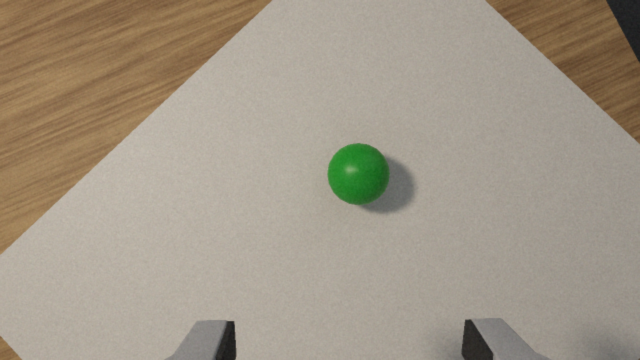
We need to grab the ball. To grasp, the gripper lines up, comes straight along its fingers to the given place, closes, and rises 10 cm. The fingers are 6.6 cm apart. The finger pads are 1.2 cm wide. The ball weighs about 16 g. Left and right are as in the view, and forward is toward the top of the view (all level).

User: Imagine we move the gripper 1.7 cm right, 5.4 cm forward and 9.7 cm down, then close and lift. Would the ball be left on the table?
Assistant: Yes.

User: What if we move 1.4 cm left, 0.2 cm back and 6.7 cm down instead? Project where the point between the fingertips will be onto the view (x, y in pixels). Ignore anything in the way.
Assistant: (307, 296)

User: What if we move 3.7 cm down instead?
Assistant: (341, 307)

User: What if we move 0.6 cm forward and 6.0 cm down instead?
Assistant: (337, 281)
